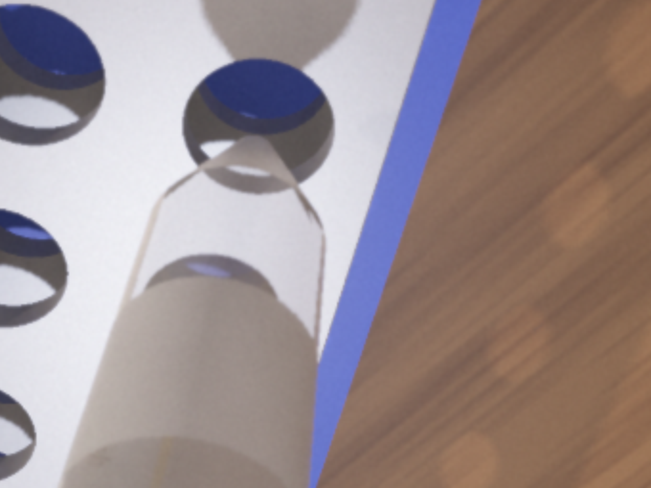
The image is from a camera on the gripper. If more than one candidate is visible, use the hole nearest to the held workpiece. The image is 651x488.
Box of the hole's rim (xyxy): [181, 58, 334, 194]
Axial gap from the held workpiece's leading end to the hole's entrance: 12 mm
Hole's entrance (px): (258, 128)
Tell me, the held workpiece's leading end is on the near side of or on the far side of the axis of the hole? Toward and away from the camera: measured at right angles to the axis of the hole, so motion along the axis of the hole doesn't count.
Near side
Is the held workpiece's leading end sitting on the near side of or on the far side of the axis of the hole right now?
Near side
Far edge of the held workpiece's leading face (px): (252, 168)
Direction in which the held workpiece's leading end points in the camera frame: [0.05, -0.44, 0.90]
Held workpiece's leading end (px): (254, 152)
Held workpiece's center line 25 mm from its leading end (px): (235, 245)
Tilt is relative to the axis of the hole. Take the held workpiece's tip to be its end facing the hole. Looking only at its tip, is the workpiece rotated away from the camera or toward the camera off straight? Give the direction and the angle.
Toward the camera, 4.5°
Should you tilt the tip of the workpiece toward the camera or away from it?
away
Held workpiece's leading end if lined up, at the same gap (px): (255, 161)
